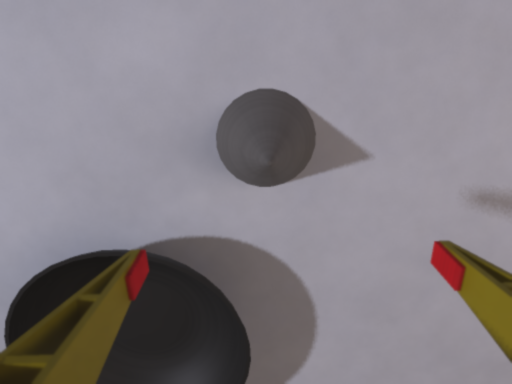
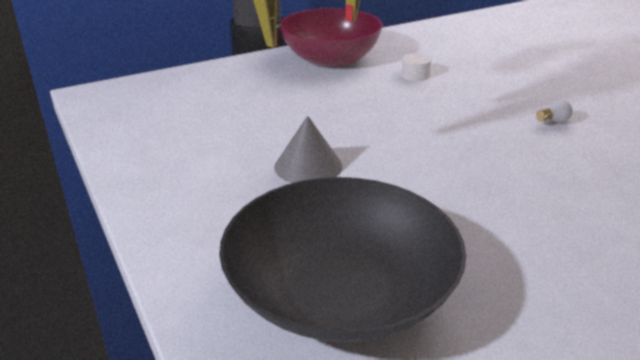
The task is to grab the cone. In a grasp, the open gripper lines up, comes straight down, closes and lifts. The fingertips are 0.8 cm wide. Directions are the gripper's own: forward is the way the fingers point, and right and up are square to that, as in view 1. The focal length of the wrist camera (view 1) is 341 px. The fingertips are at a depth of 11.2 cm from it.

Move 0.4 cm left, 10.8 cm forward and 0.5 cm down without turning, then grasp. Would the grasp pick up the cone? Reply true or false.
false
